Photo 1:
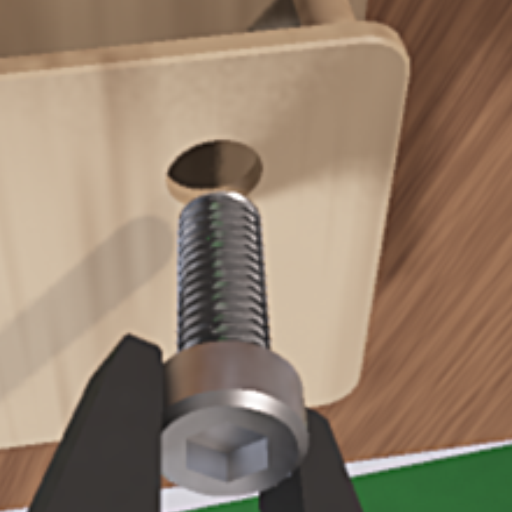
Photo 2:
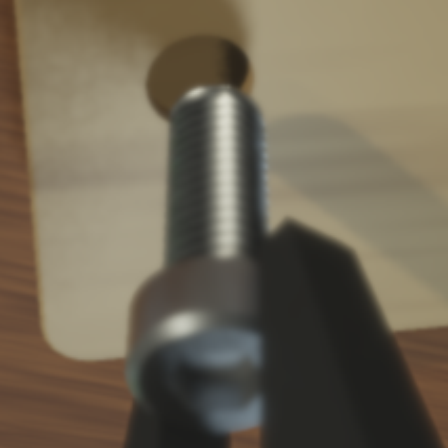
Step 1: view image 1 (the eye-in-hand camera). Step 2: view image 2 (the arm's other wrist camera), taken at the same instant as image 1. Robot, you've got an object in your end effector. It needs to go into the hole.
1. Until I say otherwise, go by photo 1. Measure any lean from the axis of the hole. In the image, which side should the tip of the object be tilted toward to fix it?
Left
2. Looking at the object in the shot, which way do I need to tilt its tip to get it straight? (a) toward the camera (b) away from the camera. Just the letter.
a
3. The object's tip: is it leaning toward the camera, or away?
away
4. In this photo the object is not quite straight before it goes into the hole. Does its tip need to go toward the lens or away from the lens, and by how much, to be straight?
Toward the lens, 9°
